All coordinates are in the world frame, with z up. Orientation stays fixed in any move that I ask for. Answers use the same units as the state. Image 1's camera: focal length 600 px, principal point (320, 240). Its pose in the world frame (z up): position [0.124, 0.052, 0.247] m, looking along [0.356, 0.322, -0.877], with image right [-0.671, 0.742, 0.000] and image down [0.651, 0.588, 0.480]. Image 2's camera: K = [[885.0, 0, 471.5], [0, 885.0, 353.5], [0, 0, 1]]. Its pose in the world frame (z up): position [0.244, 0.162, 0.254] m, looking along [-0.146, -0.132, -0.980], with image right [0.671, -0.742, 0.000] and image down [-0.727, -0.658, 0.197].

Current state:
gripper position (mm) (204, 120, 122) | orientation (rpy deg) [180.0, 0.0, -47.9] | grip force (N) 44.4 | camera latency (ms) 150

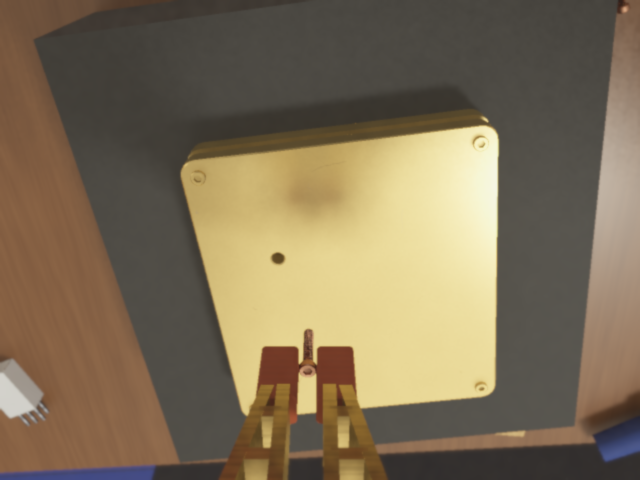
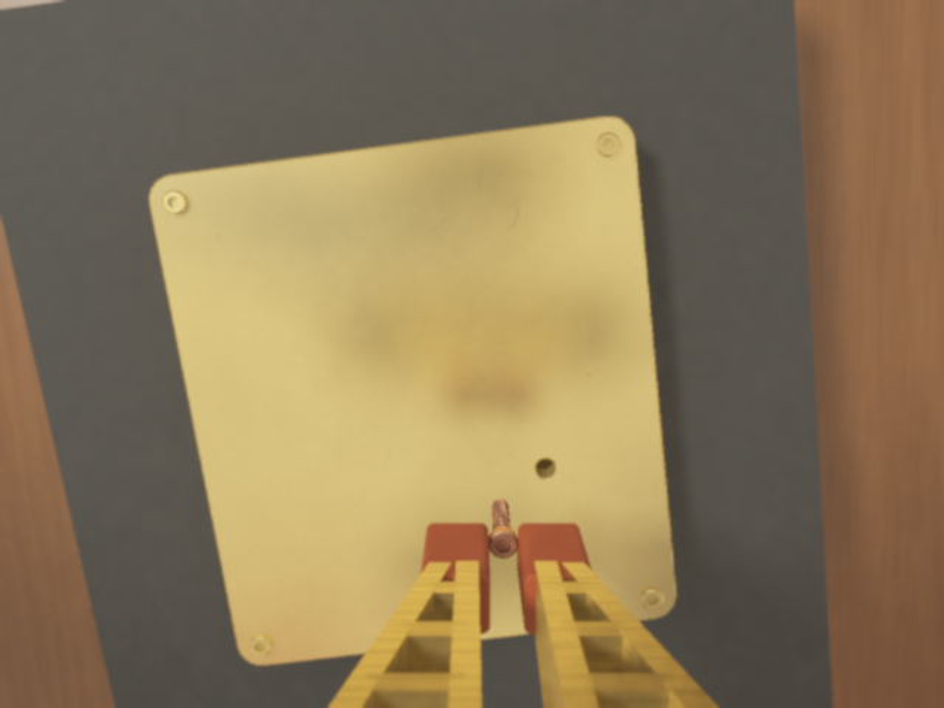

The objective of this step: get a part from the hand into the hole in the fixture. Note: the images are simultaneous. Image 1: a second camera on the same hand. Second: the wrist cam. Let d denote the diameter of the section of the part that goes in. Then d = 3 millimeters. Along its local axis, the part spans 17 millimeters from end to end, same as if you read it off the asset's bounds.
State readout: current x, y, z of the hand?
(204, 120, 122)
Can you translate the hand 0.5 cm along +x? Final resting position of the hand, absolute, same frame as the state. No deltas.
(209, 120, 122)
